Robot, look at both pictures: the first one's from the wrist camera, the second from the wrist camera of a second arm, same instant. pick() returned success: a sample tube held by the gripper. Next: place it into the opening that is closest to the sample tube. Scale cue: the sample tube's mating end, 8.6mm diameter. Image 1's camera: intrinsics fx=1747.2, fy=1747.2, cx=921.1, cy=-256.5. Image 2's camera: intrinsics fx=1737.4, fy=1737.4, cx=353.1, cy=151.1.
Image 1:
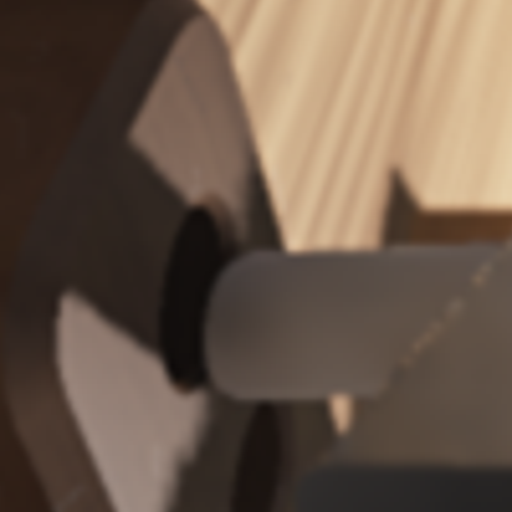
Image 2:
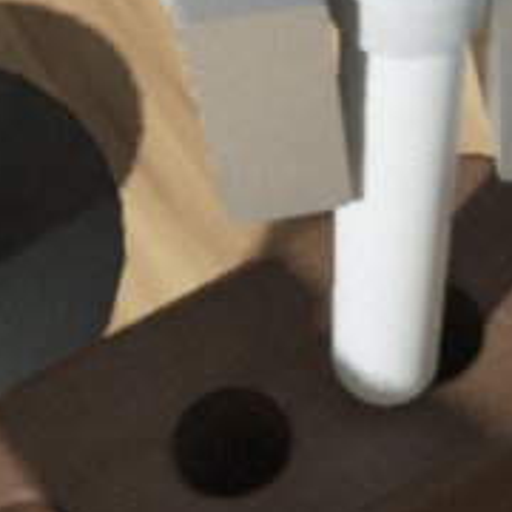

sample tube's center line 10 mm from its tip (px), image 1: [394, 320]
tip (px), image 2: [385, 364]
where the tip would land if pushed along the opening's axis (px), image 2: [385, 368]
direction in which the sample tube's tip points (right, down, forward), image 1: [-0.99, 0.06, 0.09]
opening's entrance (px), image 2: [427, 326]
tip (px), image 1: [236, 325]
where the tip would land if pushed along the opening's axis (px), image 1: [226, 325]
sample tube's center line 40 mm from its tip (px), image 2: [403, 42]
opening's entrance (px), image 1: [200, 292]
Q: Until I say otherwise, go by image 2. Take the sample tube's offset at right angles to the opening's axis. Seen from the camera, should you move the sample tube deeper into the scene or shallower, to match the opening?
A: Deeper
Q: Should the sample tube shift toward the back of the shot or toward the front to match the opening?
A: Toward the back
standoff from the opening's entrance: 0.6 mm
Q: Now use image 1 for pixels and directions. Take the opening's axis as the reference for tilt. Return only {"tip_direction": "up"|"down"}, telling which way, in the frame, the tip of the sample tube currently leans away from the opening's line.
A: {"tip_direction": "down"}
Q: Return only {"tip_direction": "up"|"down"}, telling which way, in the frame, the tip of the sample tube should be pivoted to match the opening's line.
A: {"tip_direction": "up"}
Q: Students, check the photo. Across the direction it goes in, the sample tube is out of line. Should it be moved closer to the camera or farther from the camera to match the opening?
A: Closer
